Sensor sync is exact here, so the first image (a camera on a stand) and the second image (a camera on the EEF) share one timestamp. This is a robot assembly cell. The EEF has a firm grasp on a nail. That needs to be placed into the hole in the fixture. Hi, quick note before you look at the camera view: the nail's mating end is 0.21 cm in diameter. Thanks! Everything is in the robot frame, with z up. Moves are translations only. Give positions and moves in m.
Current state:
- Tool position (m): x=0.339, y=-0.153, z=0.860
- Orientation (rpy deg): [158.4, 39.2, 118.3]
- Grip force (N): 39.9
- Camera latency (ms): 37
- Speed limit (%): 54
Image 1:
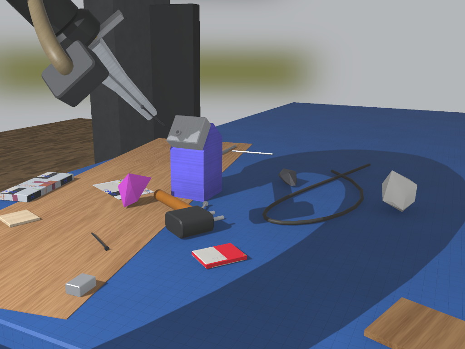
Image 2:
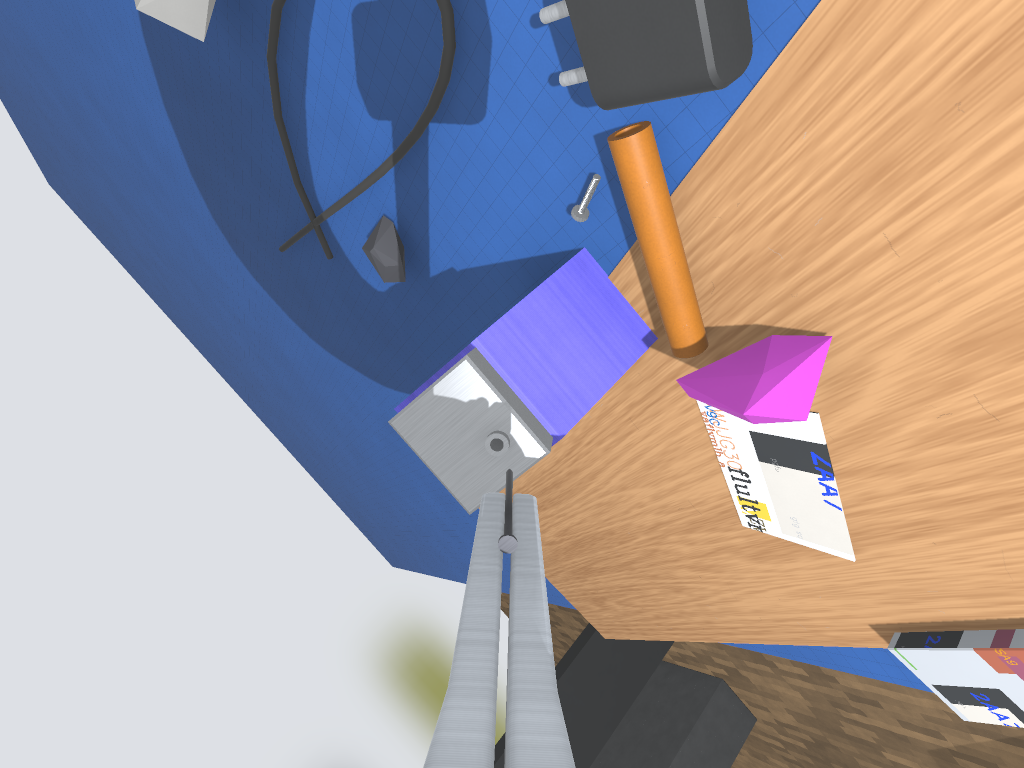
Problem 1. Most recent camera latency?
37 ms
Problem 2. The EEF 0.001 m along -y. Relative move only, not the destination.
x=0.000, y=-0.001, z=0.000
